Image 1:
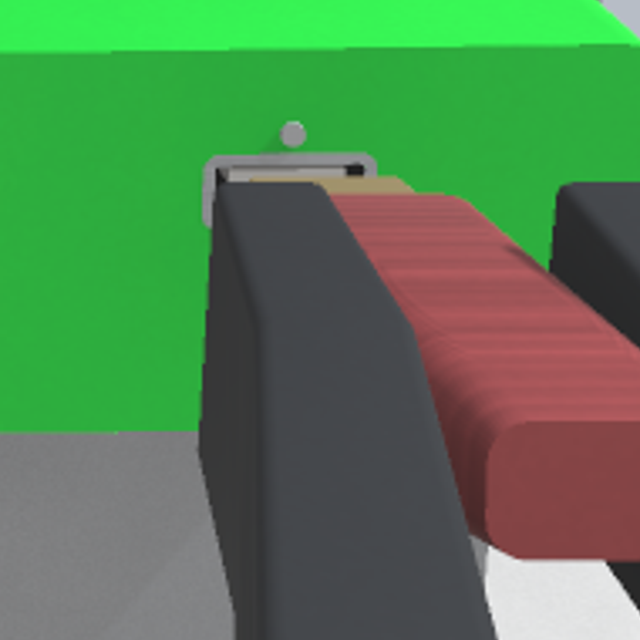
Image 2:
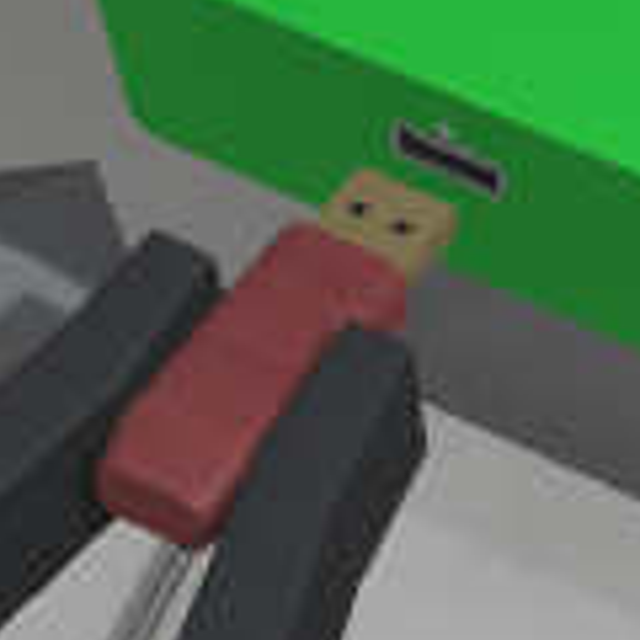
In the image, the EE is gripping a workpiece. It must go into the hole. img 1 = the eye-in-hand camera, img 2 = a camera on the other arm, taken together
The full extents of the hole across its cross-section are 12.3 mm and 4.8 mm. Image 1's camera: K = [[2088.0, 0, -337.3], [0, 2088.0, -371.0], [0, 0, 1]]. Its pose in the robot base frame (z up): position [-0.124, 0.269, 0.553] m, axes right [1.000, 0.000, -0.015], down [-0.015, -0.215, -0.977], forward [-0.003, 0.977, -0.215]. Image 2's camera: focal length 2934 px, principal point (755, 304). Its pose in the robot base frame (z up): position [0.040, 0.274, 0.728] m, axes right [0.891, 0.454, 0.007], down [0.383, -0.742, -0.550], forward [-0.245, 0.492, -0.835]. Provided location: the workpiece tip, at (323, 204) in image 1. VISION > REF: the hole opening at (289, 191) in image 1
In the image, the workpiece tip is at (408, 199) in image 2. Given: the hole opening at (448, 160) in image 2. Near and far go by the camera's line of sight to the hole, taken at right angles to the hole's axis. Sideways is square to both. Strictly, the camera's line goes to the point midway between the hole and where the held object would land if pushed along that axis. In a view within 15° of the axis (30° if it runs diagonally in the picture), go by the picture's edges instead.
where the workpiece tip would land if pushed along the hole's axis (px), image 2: (447, 143)
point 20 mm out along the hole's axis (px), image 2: (352, 296)
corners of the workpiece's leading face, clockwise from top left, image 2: (359, 163), (457, 206), (456, 235), (359, 192)
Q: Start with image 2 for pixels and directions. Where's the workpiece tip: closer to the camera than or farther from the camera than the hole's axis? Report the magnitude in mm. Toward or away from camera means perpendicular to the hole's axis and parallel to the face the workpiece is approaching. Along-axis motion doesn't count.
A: closer, 2.9 mm
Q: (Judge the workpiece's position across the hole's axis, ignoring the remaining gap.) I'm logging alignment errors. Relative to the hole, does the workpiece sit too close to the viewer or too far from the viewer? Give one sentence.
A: It sits too close to the viewer.
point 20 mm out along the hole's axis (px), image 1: (368, 321)
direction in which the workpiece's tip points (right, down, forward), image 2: [0.44, -0.65, 0.62]
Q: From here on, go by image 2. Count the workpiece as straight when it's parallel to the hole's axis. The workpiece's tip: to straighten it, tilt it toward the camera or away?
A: Toward, by 8°.
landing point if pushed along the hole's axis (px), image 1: (292, 156)
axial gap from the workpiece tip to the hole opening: 8.3 mm
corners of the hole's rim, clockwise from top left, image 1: (215, 165), (365, 163), (361, 217), (213, 219)
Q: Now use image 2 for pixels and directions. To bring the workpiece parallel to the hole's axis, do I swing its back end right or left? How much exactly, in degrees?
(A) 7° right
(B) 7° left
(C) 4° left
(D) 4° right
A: D
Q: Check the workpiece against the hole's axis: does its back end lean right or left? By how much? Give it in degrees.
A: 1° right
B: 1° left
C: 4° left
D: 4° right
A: C
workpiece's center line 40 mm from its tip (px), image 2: (196, 454)
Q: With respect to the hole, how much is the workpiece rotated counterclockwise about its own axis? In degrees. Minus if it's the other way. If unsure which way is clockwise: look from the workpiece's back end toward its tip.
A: -1
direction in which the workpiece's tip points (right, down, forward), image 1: [0.00, -0.06, 1.00]
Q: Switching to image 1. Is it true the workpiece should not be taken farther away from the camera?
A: No
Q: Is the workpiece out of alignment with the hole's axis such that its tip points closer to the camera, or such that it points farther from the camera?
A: farther
